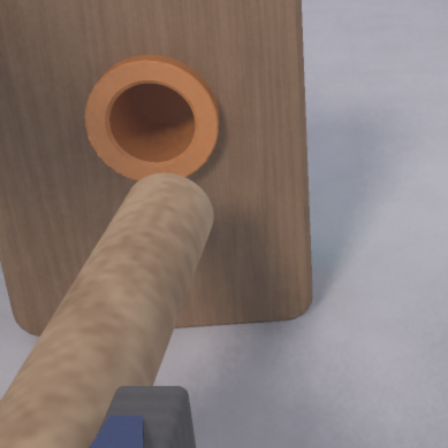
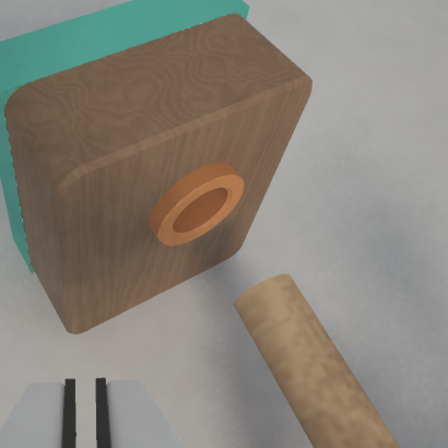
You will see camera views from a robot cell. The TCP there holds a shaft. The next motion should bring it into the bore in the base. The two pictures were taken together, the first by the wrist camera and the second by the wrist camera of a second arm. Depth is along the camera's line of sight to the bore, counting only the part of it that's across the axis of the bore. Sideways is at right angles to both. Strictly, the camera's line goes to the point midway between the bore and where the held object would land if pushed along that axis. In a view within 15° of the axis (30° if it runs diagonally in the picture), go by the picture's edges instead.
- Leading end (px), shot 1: (169,212)
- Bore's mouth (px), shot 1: (152,124)
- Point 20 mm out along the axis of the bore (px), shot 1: (140,154)
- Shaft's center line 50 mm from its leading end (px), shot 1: (98,358)
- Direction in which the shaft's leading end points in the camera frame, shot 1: [0.00, -0.47, 0.88]
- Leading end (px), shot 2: (261,290)
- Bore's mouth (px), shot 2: (202,212)
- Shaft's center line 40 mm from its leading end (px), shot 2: (339,420)
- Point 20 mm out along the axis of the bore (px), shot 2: (241,263)
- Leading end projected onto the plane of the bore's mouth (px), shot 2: (210,225)
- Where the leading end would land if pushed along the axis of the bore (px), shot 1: (181,167)
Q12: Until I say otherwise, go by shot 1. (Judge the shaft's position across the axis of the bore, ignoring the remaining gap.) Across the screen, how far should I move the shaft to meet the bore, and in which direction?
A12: 9.8 mm to the left
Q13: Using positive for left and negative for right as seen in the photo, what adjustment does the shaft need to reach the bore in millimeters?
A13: +9.8 mm
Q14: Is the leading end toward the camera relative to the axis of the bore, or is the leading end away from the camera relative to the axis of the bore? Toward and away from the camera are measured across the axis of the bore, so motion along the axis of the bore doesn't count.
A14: Away
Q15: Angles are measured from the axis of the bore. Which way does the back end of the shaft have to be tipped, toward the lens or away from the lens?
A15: Toward the lens
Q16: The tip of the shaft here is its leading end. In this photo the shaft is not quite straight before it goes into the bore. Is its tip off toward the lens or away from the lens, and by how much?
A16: Toward the lens, 5°
